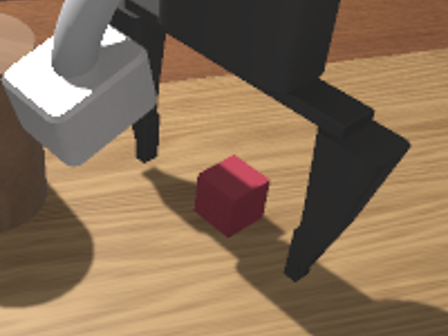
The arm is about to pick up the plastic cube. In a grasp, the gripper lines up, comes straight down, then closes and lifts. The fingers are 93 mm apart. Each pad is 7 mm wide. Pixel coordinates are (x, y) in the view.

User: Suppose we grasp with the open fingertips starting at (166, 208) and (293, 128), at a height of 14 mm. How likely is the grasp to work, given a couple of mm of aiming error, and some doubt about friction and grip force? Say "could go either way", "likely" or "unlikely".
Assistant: could go either way
